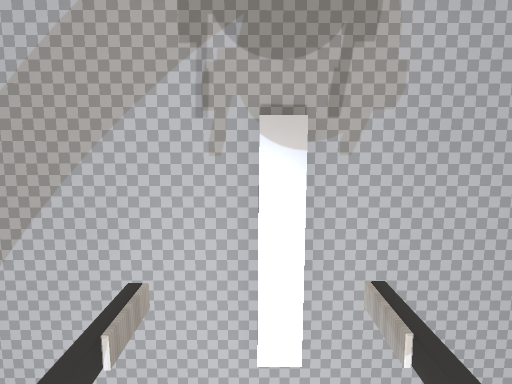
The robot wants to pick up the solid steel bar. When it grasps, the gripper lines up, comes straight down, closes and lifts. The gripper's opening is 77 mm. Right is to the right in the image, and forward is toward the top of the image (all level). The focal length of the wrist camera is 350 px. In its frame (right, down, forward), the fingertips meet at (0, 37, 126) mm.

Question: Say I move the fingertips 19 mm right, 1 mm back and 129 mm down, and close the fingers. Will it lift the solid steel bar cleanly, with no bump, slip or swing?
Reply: Yes.
